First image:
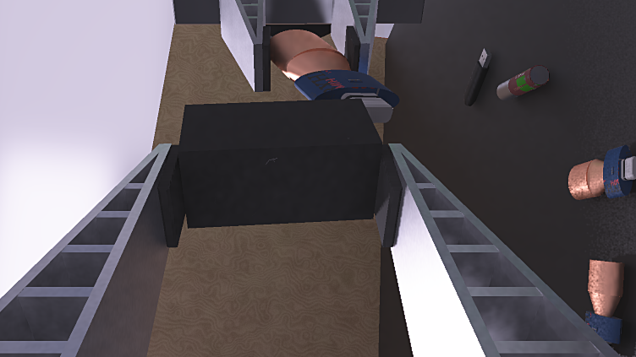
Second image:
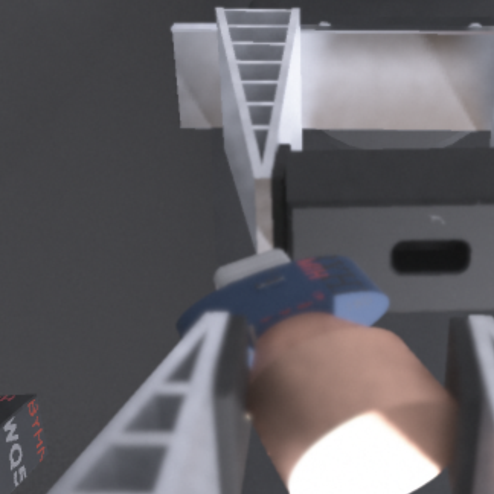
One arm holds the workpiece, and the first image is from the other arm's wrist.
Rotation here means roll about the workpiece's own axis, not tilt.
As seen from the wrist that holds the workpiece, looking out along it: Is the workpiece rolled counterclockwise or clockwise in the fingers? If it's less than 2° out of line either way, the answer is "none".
Counterclockwise
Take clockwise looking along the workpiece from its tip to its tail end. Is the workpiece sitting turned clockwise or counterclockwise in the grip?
Clockwise
